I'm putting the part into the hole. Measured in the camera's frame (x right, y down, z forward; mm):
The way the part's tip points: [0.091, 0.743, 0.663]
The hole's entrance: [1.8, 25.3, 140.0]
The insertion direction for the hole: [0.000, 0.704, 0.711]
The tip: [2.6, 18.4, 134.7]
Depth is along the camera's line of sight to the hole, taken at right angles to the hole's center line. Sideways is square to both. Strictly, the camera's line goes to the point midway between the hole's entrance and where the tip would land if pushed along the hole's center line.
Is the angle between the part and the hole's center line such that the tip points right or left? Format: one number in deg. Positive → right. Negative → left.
5
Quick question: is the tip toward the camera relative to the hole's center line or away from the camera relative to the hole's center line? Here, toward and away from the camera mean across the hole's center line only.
Away
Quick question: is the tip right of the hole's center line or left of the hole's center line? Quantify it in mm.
Right, 0.8 mm
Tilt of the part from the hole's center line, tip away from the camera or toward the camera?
Toward
